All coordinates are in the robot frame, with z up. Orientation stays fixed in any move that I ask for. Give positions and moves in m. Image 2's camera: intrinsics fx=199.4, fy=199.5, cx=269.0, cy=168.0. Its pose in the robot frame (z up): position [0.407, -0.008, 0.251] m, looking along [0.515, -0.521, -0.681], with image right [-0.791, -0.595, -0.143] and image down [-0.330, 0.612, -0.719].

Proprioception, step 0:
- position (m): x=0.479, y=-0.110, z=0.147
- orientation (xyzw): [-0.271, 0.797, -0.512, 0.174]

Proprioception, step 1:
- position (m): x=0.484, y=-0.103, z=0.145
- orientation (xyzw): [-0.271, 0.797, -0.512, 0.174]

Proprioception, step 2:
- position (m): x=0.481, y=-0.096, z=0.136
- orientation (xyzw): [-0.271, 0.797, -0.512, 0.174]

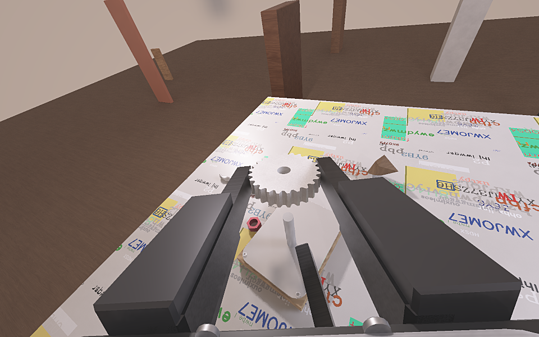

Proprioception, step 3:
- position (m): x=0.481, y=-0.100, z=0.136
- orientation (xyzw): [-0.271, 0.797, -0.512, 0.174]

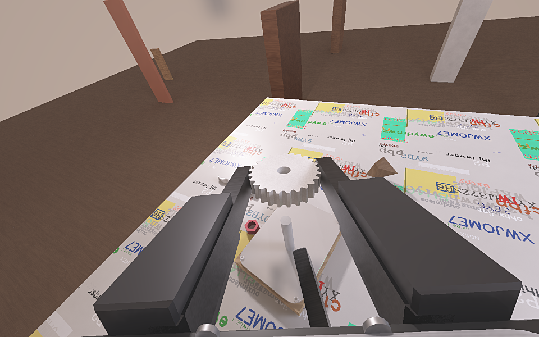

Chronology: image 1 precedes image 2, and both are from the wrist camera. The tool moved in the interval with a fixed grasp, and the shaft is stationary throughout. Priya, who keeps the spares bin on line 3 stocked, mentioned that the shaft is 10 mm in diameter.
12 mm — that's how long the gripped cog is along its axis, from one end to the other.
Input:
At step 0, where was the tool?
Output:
x=0.479, y=-0.110, z=0.147
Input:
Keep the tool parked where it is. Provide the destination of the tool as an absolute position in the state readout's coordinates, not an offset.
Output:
x=0.481, y=-0.100, z=0.136
